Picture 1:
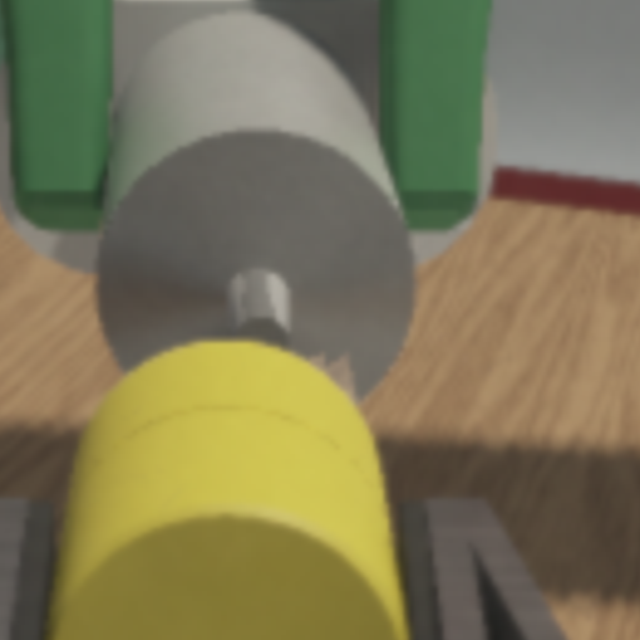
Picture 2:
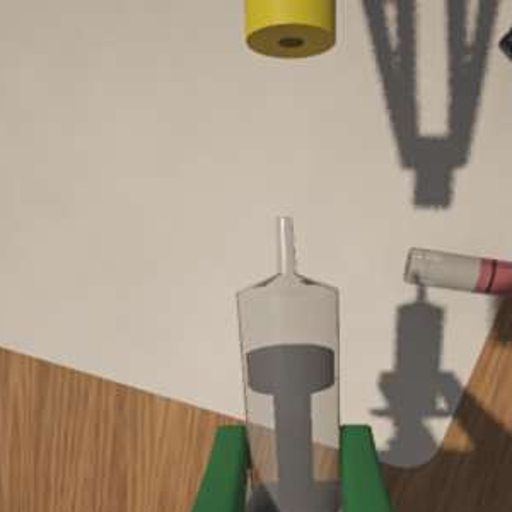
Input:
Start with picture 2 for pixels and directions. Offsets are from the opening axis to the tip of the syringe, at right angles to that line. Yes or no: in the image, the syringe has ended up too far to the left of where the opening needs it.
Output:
Yes
